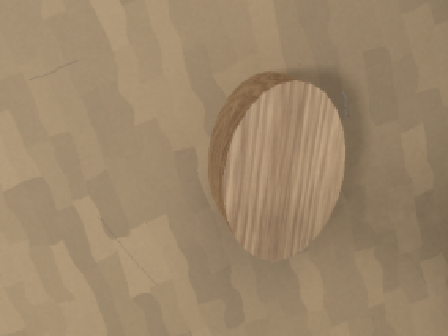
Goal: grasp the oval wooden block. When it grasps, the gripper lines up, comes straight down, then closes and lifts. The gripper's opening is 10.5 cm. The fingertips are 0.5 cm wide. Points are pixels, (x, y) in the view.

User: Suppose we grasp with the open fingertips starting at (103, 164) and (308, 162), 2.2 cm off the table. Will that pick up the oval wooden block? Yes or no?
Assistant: No
